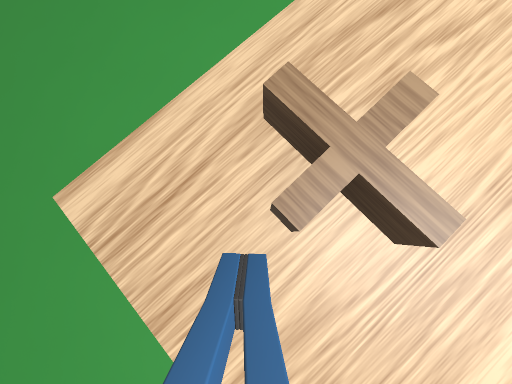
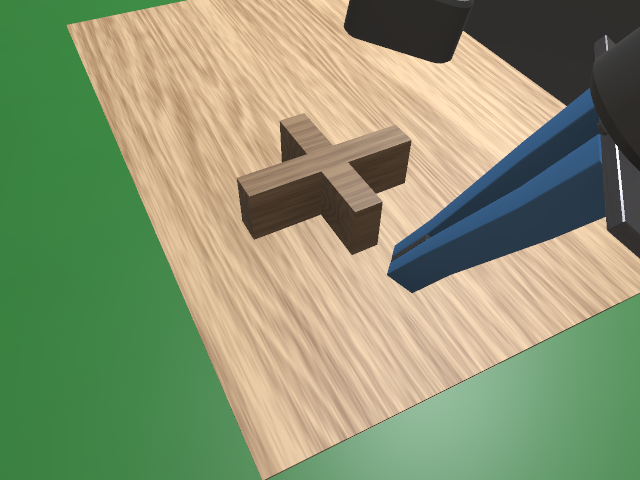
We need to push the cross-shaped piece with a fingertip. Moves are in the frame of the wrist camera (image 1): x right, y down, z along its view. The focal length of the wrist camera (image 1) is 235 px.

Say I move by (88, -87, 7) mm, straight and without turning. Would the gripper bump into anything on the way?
Yes
